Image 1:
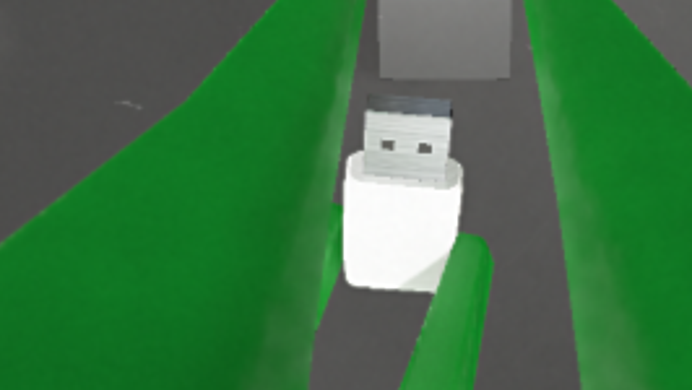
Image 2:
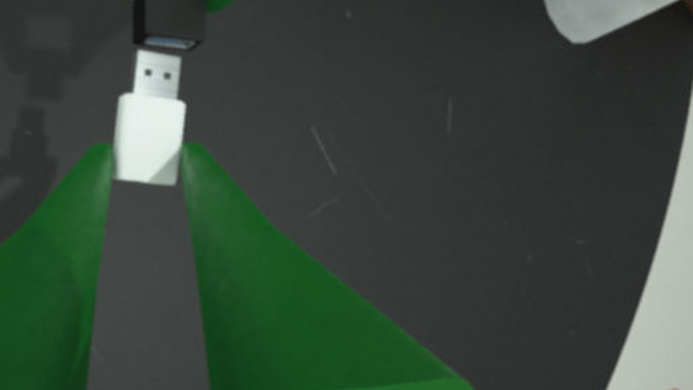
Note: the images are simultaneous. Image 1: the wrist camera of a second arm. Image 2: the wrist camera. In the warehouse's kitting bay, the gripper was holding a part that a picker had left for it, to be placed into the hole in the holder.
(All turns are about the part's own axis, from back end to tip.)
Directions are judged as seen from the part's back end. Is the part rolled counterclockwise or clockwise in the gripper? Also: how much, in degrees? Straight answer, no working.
18.1° clockwise

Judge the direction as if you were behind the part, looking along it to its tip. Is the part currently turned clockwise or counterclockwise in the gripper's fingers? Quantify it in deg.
18.1° clockwise

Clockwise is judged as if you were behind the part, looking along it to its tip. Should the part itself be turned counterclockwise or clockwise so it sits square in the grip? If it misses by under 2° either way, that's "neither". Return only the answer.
counterclockwise

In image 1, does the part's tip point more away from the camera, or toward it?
toward
